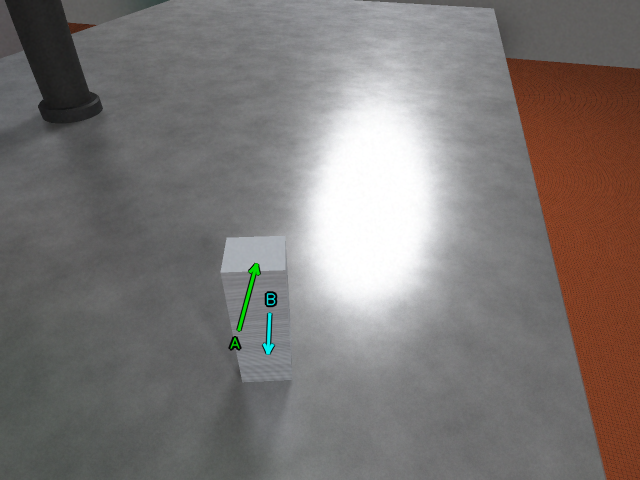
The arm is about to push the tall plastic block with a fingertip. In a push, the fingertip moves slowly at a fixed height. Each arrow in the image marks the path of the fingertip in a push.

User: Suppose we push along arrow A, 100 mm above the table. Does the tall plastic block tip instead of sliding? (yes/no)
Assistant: yes
